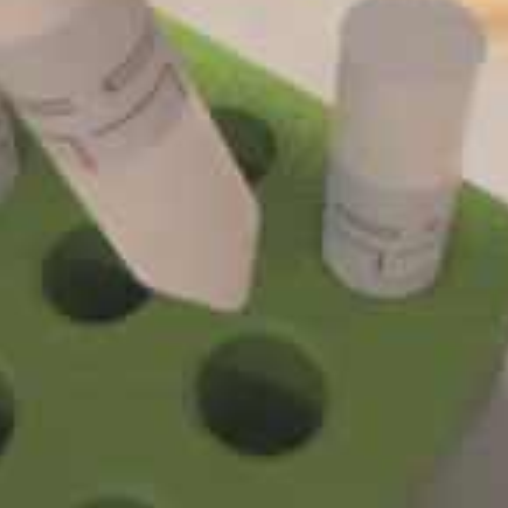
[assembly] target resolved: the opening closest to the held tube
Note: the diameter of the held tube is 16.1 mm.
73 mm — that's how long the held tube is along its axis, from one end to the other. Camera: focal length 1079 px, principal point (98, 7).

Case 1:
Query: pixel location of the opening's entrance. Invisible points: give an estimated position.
(260, 386)
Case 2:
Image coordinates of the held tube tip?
(231, 296)
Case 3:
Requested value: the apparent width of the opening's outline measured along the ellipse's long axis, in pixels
135 px
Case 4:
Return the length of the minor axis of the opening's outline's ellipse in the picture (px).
123 px
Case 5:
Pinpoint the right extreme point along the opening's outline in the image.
(327, 389)
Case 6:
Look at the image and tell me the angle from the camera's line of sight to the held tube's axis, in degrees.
36°
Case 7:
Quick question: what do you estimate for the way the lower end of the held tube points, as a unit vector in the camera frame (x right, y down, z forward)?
[0.40, 0.69, 0.61]
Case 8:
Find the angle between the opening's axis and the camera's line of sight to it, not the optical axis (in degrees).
27°
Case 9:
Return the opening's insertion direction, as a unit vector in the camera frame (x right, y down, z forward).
[0.10, 0.72, 0.69]
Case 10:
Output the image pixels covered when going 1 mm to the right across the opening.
8.0
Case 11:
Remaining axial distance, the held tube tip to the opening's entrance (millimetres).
13.3 mm
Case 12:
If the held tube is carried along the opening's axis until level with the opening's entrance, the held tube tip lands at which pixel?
(233, 351)
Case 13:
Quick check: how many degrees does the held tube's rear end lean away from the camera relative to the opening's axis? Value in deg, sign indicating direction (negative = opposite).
+1
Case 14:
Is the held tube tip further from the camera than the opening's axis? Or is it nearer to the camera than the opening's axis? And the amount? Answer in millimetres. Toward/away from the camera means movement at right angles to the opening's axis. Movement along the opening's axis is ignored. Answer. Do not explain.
Further, 4.5 mm
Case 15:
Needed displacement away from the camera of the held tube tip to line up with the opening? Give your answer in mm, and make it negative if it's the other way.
-4.5
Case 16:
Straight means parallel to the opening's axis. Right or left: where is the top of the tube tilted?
left
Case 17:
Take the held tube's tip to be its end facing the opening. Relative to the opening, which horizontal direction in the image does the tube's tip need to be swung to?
Left
